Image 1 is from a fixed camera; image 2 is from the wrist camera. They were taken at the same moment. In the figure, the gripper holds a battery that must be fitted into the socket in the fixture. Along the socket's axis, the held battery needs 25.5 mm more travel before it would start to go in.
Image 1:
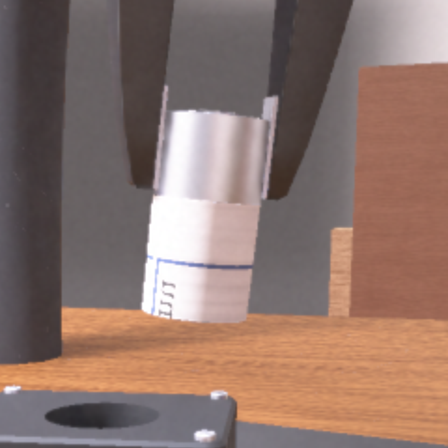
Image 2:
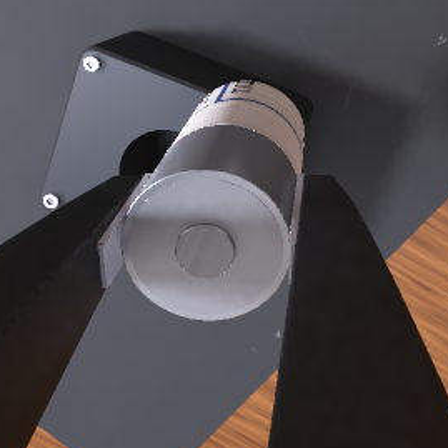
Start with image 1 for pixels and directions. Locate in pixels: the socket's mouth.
(102, 415)
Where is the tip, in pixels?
(194, 314)
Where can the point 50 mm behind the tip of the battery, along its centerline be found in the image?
(211, 153)
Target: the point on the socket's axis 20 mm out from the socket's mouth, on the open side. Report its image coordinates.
(101, 347)
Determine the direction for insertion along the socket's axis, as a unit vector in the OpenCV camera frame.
[0.01, 0.98, 0.20]
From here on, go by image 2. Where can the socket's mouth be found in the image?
(167, 177)
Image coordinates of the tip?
(248, 135)
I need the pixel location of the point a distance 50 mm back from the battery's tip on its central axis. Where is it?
(216, 220)
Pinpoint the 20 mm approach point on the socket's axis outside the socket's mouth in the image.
(144, 201)
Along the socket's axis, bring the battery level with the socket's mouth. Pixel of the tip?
(265, 111)
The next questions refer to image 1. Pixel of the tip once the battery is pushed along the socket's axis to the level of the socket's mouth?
(193, 393)
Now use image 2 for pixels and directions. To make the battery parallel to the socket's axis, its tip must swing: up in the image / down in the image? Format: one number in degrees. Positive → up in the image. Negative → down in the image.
-3
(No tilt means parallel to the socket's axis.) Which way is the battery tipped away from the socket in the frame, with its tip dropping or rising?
rising
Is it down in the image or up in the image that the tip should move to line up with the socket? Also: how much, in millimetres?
Down, 24.0 mm
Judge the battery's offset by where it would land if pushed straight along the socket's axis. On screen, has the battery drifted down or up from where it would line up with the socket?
Up
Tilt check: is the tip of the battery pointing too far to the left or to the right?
left
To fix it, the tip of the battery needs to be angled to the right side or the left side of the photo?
It needs to be angled to the right side.
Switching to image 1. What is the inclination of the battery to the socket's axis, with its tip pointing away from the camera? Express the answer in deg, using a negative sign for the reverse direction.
2
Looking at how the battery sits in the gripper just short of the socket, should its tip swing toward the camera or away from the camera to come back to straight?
Its tip should swing 2° toward the camera.
